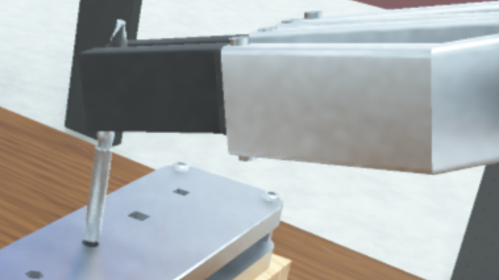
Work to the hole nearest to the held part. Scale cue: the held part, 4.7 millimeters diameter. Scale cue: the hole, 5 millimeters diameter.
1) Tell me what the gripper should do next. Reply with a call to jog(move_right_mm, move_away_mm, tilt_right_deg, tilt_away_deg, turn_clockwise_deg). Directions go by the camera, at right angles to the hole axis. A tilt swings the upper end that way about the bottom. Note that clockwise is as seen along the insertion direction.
jog(0.0, -0.1, 0, 0, 0)

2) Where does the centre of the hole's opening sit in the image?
[90, 243]

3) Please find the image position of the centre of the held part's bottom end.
[91, 239]

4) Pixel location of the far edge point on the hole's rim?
[91, 239]

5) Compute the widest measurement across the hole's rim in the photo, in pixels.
18

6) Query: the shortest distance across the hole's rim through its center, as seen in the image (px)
7

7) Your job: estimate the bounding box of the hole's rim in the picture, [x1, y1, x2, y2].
[81, 239, 99, 247]

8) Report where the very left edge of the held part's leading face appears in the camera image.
[84, 238]

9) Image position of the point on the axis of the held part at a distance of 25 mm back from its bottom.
[102, 155]

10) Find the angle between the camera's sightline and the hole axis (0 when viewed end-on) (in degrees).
65.3

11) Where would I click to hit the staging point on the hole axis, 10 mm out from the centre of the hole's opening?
[95, 210]

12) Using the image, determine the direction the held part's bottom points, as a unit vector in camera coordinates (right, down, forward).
[-0.12, 0.89, 0.44]

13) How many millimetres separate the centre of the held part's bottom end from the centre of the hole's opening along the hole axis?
1.2 mm

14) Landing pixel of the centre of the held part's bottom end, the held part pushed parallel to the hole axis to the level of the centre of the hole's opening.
[90, 243]

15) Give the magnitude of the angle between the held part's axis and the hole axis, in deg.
0.3
